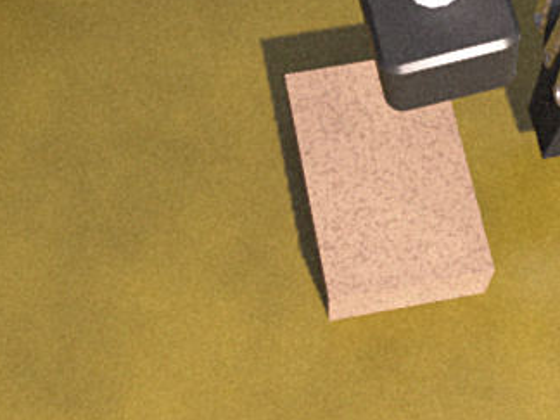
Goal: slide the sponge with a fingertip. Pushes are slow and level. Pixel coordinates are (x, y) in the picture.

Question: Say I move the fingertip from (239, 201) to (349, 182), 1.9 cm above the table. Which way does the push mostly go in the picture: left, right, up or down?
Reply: right

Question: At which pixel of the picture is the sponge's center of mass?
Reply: (384, 183)

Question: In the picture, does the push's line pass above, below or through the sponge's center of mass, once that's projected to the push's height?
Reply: Through it

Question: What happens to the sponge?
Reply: It slides along with almost no turn.
